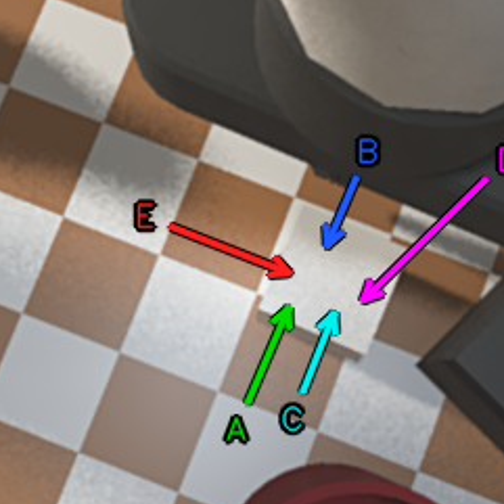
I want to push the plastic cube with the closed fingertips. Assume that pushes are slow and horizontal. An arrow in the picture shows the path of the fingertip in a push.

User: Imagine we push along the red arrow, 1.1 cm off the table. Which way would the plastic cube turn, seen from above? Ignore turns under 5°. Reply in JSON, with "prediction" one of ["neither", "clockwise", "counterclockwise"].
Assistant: {"prediction": "neither"}

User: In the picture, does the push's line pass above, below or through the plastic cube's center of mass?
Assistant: Through it

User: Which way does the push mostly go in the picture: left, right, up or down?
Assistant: right

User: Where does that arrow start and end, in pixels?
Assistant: From [171, 227] to [289, 273]
